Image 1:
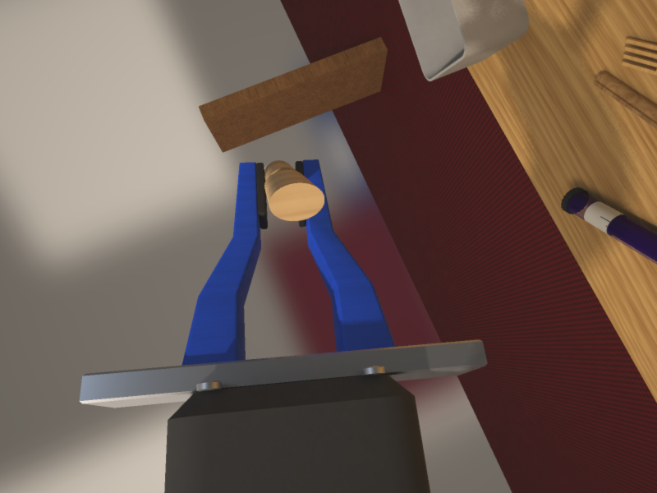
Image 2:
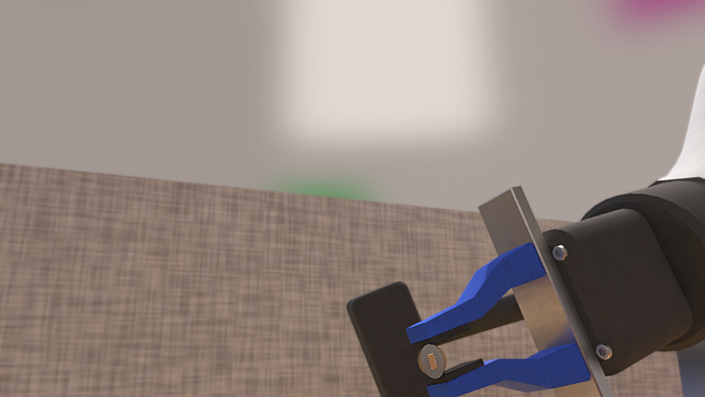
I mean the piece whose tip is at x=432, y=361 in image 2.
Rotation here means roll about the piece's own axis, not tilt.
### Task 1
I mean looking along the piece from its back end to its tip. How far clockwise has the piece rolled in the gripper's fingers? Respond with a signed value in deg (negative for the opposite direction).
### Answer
-5
